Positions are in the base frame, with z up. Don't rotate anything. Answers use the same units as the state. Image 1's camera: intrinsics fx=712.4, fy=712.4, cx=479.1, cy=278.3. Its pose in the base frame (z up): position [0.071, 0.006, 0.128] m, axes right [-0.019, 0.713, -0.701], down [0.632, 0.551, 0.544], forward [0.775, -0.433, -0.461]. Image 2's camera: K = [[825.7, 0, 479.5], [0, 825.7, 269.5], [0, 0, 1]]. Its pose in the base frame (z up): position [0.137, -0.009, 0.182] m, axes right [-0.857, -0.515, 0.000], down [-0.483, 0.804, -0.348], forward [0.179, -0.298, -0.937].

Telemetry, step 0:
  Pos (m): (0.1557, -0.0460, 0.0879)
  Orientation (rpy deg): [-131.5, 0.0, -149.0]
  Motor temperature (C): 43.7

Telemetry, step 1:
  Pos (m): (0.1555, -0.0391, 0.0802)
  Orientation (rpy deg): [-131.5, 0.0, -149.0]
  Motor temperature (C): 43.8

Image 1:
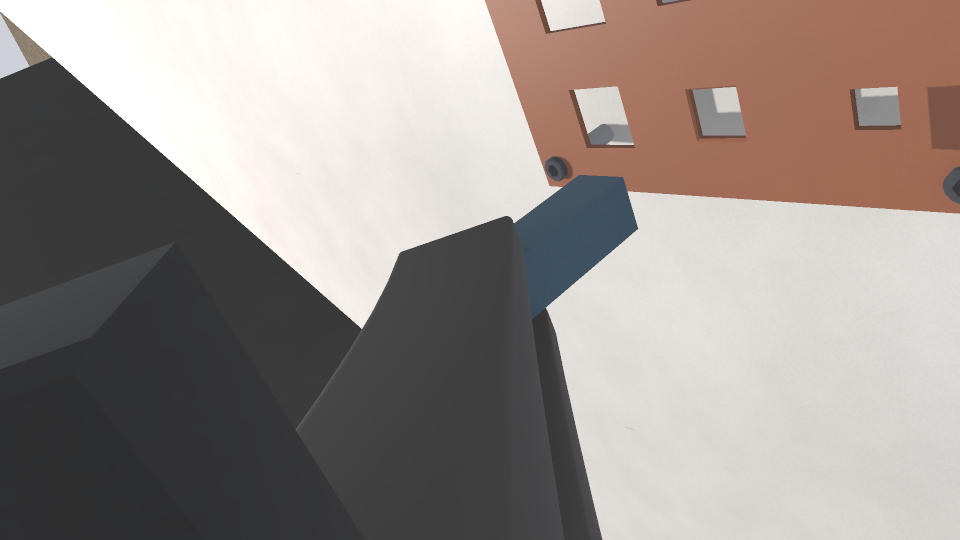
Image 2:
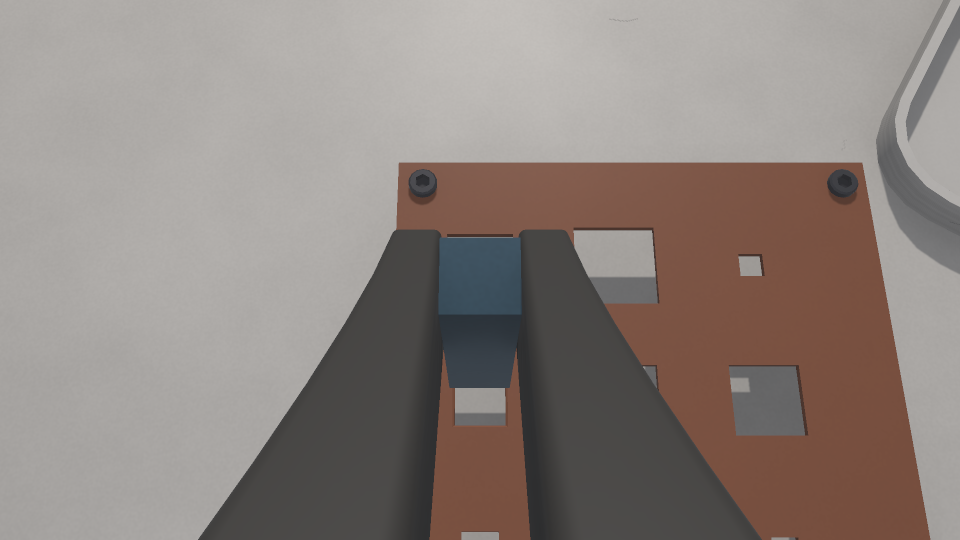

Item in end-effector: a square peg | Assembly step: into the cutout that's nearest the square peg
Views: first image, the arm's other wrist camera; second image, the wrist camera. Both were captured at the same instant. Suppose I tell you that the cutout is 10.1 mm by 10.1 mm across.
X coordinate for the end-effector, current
0.1555
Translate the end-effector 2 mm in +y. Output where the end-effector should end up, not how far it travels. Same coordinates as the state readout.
(0.1555, -0.0371, 0.0802)
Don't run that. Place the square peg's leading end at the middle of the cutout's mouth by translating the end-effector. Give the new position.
(0.1554, -0.0392, 0.0475)
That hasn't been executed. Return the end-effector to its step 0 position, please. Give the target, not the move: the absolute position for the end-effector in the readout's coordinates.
(0.1557, -0.0460, 0.0879)
